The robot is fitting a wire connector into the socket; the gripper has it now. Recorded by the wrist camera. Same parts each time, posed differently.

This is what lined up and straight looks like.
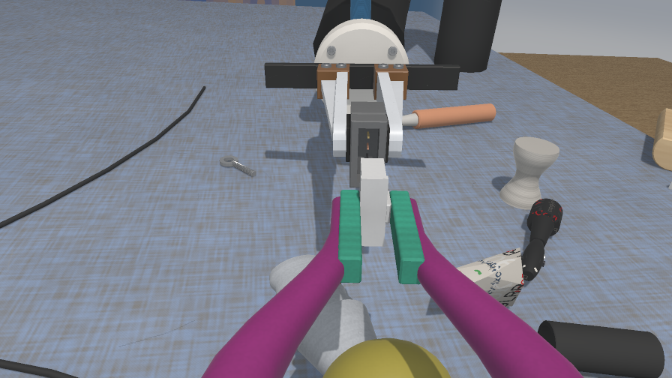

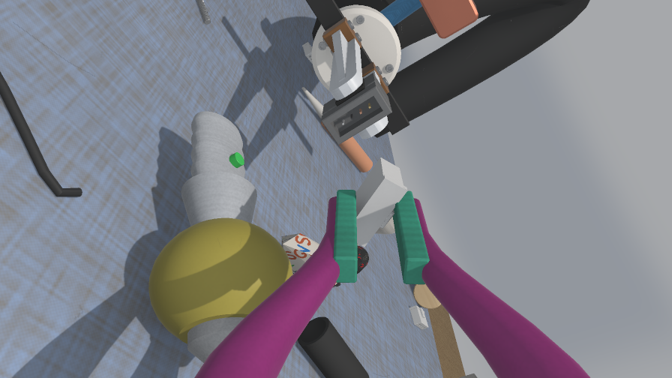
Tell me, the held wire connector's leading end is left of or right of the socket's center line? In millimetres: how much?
Right, 4 mm
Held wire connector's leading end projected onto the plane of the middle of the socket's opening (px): (366, 130)

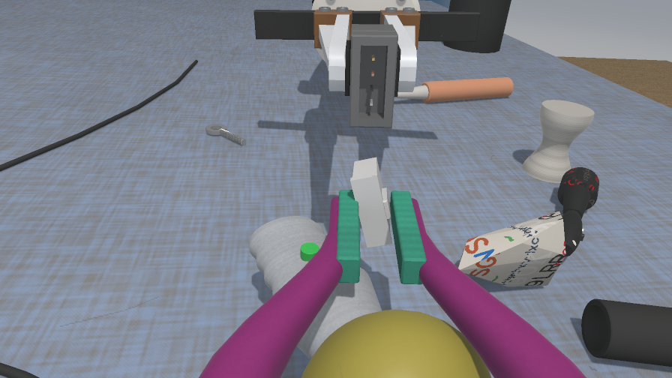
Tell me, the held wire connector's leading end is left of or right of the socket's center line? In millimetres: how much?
Left, 3 mm
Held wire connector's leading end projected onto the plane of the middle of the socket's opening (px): (372, 185)

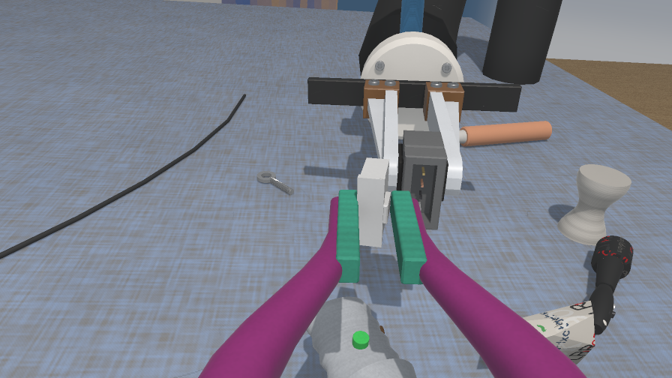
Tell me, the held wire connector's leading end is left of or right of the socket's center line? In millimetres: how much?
Left, 14 mm
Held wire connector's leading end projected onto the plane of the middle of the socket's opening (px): (377, 182)

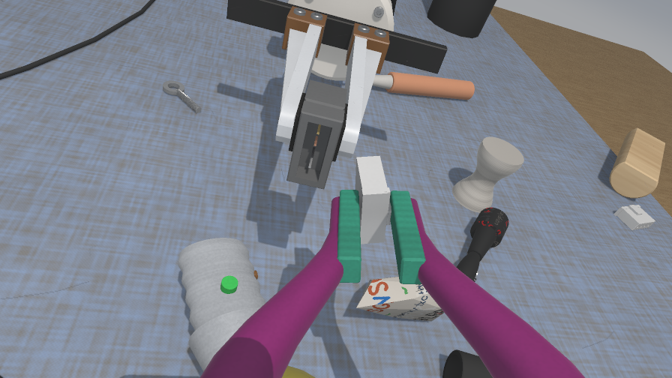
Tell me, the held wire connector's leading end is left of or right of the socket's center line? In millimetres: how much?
Right, 17 mm
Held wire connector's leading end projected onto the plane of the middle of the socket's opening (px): (366, 171)

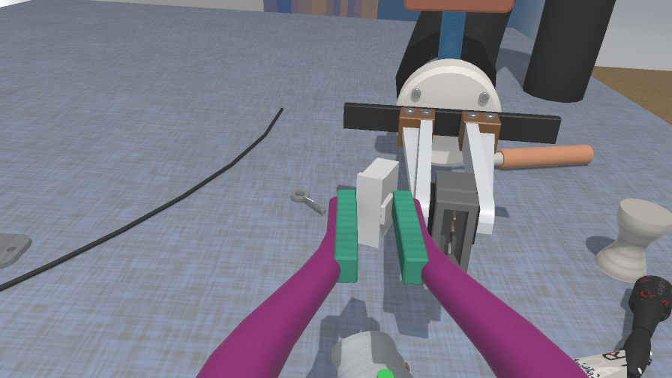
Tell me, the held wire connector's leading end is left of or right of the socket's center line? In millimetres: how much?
Left, 21 mm
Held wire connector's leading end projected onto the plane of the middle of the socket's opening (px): (386, 188)

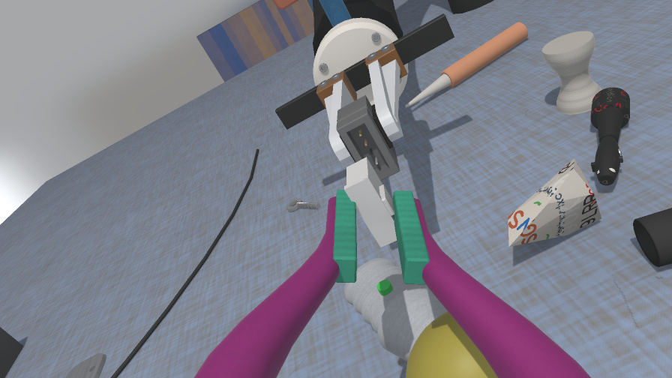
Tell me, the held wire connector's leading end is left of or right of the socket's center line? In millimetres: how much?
0 mm
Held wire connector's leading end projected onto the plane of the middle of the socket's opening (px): (368, 151)

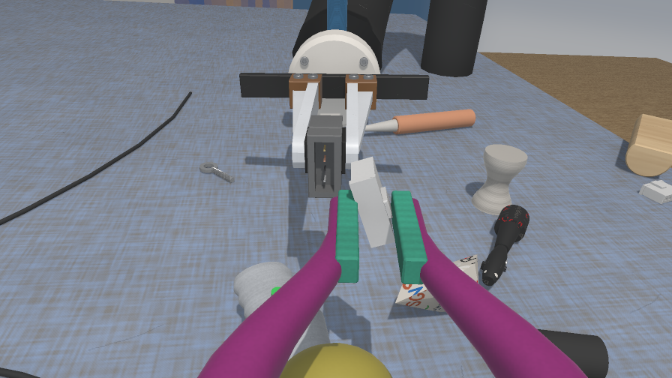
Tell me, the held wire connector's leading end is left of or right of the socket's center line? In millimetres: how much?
Right, 16 mm
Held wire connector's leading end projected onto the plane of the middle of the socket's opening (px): (367, 151)
